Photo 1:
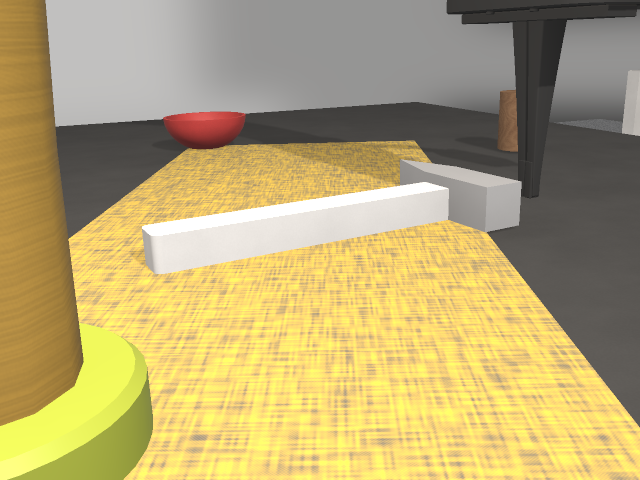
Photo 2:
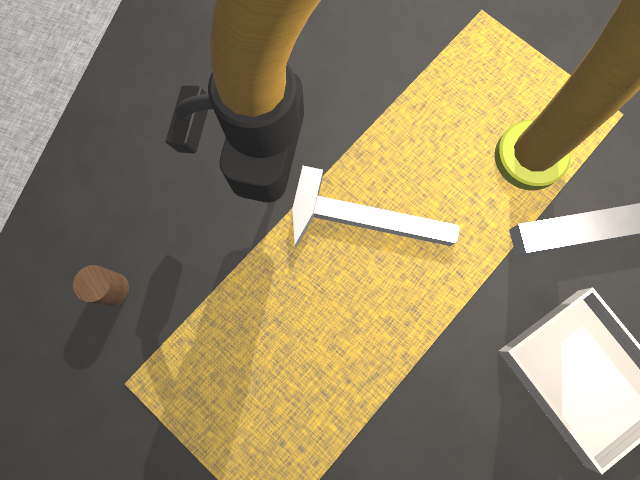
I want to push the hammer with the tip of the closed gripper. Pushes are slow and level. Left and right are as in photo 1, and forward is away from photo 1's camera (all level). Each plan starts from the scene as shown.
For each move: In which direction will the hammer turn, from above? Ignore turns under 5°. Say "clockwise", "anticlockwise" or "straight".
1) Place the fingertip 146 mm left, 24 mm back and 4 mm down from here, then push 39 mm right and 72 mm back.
anticlockwise
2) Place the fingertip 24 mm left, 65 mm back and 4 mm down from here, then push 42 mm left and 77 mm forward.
straight
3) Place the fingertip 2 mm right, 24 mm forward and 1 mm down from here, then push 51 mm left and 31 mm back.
straight
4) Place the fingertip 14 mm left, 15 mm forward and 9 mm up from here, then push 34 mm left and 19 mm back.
straight
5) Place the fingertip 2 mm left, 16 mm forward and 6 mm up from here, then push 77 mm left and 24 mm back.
anticlockwise
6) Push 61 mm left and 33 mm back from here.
clockwise
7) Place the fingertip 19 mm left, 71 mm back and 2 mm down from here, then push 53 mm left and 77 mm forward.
clockwise
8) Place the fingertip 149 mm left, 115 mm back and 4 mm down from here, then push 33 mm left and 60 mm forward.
clockwise
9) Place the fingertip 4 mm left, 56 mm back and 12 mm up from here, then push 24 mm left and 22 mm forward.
straight
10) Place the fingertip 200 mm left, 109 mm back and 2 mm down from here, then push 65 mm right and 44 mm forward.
straight
